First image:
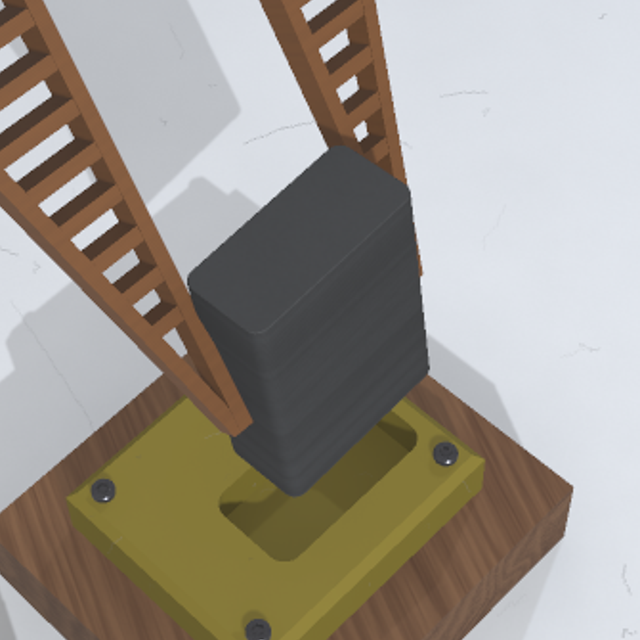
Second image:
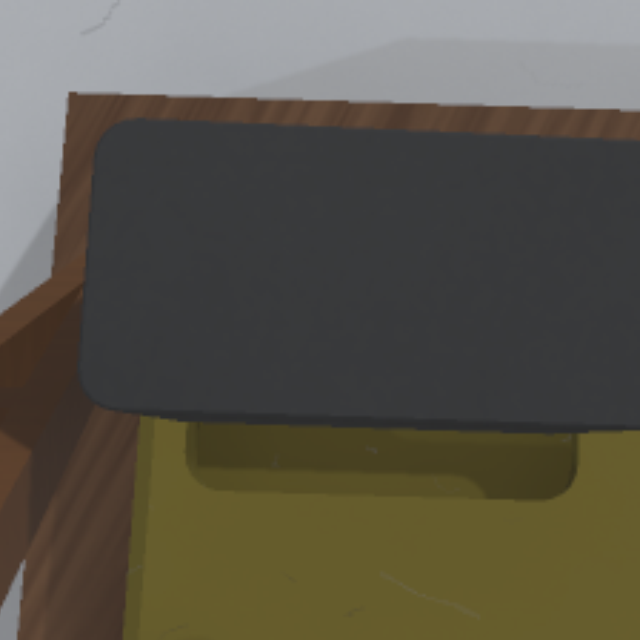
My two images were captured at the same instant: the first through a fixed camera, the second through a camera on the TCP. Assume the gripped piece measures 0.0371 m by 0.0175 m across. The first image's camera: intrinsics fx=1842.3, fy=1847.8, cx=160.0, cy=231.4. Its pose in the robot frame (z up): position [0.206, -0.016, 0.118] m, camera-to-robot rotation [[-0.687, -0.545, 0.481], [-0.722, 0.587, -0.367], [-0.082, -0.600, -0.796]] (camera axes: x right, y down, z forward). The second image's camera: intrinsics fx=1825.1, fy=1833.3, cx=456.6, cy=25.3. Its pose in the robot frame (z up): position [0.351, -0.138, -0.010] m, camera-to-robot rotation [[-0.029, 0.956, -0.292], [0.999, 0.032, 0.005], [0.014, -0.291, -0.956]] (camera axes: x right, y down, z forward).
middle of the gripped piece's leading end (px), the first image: (331, 406)
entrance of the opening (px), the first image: (318, 470)
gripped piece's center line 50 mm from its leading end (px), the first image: (300, 244)
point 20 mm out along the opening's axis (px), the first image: (317, 417)
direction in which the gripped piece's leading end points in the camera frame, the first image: [0.17, 0.60, 0.78]
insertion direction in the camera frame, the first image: [0.08, 0.60, 0.80]
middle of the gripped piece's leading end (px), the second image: (371, 326)
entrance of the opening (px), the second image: (384, 393)
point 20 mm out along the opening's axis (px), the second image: (378, 371)
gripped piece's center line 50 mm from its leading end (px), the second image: (392, 275)
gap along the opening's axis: 26.5 mm
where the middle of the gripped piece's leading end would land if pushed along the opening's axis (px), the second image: (379, 361)
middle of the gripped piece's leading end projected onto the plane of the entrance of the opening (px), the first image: (332, 478)
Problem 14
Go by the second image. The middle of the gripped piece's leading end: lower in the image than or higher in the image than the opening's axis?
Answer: higher
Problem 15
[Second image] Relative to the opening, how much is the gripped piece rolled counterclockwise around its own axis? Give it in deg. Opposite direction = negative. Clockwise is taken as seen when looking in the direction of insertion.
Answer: 0
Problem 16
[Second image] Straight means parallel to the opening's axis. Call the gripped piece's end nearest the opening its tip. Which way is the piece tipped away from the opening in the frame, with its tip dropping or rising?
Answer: rising
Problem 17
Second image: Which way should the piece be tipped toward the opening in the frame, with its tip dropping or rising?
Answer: dropping
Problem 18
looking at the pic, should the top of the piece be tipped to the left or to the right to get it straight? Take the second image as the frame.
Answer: left
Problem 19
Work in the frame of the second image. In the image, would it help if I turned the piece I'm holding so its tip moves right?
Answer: Yes
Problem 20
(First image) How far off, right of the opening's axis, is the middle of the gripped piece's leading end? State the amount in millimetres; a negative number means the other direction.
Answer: 2.7
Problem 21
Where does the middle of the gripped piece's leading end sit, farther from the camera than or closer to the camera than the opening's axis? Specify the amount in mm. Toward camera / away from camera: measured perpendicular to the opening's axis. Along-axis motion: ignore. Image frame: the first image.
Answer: closer, 1.8 mm
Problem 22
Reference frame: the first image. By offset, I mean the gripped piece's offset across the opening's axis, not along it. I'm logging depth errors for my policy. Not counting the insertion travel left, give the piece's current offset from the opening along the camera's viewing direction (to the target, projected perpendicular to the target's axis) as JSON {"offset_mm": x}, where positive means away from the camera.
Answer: {"offset_mm": -1.8}
